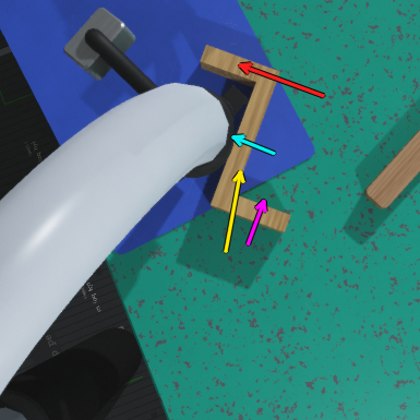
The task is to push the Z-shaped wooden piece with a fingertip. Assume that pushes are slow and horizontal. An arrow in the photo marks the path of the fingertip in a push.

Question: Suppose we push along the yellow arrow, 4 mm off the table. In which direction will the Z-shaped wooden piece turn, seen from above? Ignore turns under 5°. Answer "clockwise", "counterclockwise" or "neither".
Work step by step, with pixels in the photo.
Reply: The push goes from (225, 251) to (240, 172).
In the photo, it goes mostly up.
The center of mass is at (245, 140).
The push's line passes through the center of mass.
Pushing up, through the center of mass, slides it with almost no turn.
Answer: neither
